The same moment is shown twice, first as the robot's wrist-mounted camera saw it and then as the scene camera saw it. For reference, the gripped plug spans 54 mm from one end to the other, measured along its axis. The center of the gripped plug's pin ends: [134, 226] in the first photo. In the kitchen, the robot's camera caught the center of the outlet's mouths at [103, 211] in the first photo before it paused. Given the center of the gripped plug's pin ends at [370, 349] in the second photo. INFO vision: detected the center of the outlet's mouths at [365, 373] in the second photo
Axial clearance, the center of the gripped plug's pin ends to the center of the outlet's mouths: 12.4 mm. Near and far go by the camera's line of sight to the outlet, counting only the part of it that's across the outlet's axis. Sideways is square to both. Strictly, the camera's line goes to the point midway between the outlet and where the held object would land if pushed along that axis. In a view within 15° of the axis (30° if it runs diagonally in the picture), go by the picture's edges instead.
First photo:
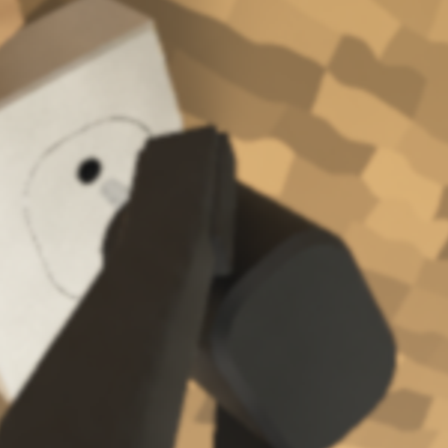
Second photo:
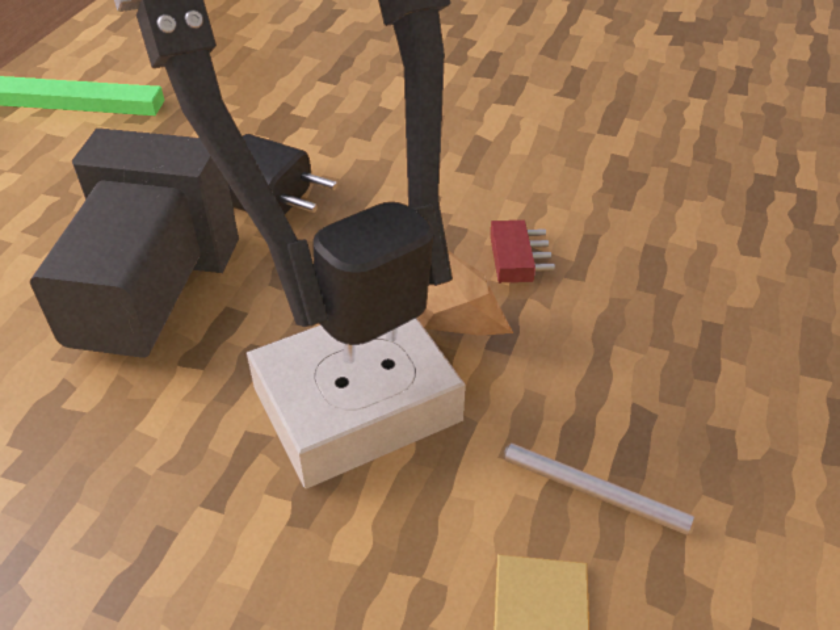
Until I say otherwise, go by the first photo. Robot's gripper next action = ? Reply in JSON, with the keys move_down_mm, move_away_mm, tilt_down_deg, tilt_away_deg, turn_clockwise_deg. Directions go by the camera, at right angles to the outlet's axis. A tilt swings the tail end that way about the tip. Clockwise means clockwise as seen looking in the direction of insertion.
{"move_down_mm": 1.3, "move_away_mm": 2.3, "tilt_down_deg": 1, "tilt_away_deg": 4, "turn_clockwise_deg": 11}
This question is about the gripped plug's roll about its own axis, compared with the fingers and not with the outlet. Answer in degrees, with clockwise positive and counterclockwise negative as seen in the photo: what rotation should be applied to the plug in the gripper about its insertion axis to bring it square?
+11°
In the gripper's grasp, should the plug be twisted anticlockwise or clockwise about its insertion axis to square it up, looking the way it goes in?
Clockwise
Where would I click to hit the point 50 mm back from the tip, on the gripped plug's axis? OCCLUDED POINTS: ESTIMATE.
[301, 344]
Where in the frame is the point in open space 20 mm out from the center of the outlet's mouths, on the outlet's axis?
[159, 255]
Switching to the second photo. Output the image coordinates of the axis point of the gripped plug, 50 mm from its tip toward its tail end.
[374, 241]
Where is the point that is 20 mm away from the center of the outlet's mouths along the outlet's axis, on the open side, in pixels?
[362, 337]
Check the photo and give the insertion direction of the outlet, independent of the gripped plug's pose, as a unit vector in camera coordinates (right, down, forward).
[0.00, 0.69, 0.72]
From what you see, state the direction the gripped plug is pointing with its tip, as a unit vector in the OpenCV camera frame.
[-0.06, 0.72, 0.69]
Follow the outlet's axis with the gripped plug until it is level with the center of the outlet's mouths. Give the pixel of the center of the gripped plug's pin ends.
[371, 371]
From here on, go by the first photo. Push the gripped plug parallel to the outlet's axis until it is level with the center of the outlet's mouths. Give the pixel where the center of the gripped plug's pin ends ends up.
[100, 199]
